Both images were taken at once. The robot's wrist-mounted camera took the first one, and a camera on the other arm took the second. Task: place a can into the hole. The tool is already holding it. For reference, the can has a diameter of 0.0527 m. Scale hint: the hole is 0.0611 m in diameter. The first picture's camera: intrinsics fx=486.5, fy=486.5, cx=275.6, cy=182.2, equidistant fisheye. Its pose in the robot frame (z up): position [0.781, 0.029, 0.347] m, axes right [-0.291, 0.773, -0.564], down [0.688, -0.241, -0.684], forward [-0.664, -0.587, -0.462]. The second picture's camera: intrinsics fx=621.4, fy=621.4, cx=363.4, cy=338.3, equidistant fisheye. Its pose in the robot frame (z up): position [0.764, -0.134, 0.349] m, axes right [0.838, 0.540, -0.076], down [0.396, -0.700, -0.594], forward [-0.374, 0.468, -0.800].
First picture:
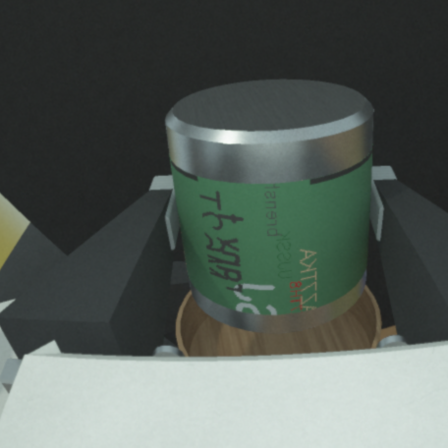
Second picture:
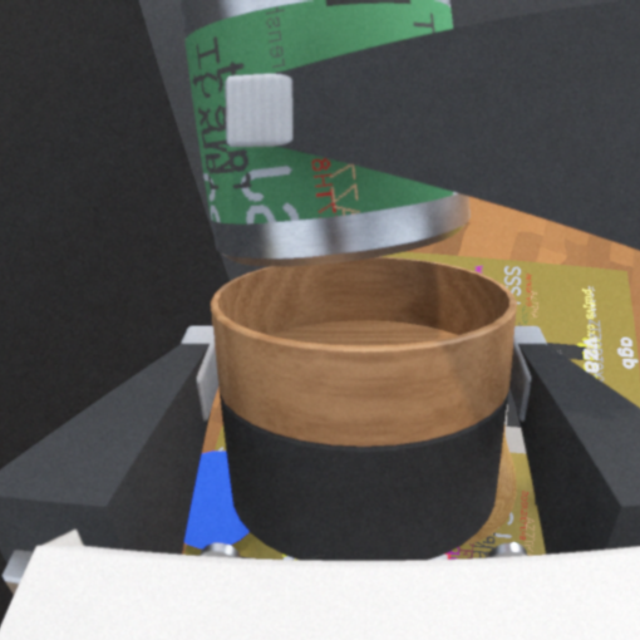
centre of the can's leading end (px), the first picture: [277, 279]
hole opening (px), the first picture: [278, 316]
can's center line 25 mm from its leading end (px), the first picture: [274, 205]
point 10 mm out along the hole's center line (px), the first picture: [277, 293]
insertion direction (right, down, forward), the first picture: [0.03, 0.85, 0.52]
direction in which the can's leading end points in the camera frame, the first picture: [0.04, 0.91, 0.42]
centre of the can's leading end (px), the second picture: [343, 235]
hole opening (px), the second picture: [363, 291]
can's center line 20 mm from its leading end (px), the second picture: [331, 139]
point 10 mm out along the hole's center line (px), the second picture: [363, 245]
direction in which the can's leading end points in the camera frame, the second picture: [0.11, 0.93, 0.34]
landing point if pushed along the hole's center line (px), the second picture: [344, 290]
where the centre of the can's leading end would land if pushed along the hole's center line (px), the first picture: [279, 306]

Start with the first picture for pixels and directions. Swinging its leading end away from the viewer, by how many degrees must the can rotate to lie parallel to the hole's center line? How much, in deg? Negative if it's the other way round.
7

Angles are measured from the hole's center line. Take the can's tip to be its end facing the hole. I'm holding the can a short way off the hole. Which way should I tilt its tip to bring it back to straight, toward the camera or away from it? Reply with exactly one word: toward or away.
away

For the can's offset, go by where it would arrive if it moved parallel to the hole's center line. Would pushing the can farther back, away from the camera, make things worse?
Yes

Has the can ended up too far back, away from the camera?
Yes
